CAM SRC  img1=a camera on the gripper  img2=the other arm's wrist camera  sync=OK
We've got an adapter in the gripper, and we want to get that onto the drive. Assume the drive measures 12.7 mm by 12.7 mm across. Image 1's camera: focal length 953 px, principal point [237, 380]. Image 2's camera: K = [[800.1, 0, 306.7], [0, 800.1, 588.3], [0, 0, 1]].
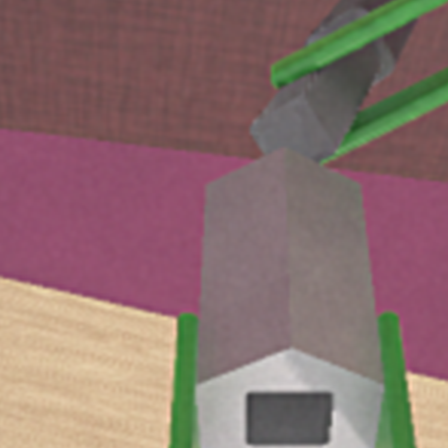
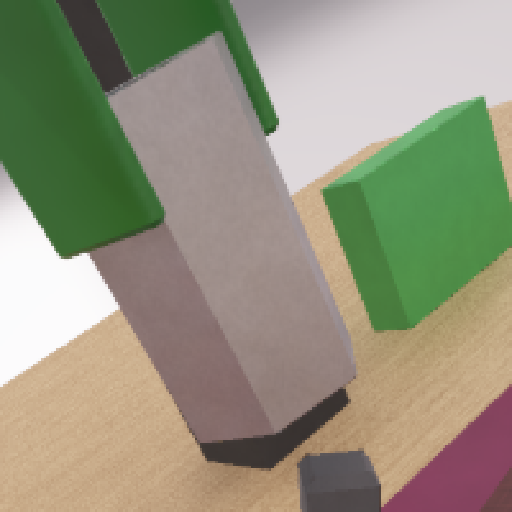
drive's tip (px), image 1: [290, 143]
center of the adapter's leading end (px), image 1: [282, 218]
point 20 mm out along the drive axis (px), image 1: [264, 182]
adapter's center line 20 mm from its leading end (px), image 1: [284, 295]
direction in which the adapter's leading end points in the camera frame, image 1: [0.01, -0.76, 0.65]
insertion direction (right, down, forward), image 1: [0.26, -0.52, 0.81]
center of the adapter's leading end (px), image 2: [277, 390]
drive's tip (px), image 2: [337, 462]
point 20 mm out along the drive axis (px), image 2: [333, 343]
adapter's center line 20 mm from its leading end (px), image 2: [220, 276]
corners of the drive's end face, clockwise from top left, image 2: [303, 453], [362, 447], [373, 472], [310, 479]
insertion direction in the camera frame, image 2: [0.05, 0.83, 0.55]
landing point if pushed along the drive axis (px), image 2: [282, 457]
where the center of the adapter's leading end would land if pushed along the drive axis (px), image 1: [295, 194]
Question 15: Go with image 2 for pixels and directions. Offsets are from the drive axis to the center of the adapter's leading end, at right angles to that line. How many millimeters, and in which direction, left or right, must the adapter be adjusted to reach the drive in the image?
9.3 mm, right
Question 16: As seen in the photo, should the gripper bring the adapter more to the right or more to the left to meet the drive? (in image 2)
It should bring it more to the right.
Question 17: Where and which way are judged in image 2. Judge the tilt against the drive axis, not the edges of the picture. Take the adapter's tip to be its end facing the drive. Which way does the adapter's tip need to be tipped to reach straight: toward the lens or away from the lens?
Toward the lens, by 4.5°.
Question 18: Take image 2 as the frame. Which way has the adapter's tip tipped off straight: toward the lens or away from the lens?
Away from the lens, by 4.5°.
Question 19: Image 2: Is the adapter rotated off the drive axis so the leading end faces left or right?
right
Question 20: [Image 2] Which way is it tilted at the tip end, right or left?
right
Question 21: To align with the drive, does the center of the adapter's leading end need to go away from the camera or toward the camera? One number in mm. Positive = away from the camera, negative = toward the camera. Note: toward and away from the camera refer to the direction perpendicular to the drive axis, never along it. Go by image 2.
-3.6
